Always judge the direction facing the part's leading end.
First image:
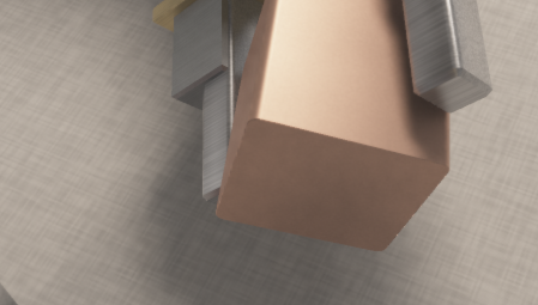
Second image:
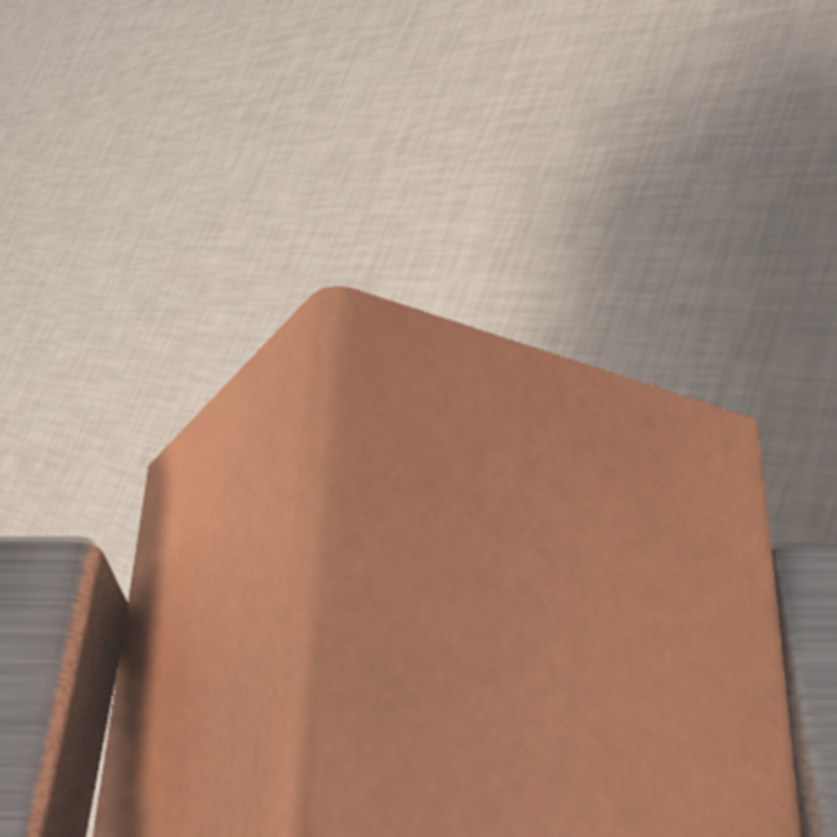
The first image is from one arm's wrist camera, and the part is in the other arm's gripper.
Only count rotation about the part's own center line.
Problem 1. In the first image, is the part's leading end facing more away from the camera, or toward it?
toward
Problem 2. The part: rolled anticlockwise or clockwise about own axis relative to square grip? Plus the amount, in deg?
anticlockwise, 30 deg
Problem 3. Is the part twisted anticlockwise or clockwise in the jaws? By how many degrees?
anticlockwise, 30 deg
